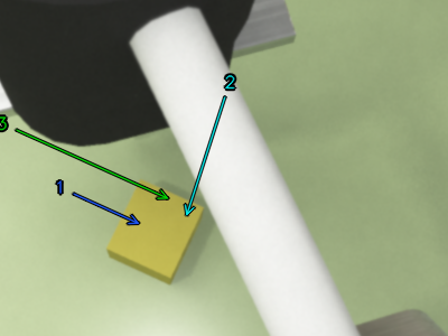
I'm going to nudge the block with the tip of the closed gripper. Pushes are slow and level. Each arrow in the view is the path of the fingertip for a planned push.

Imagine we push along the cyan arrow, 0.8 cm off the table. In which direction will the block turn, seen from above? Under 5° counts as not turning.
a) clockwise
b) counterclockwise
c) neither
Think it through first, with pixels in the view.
The push goes from (225, 96) to (186, 214).
In the view, it goes mostly down.
The center of mass is at (155, 233).
The push's line passes right of the center of mass.
Pushing down, right of the center of mass, turns it clockwise.
Answer: a
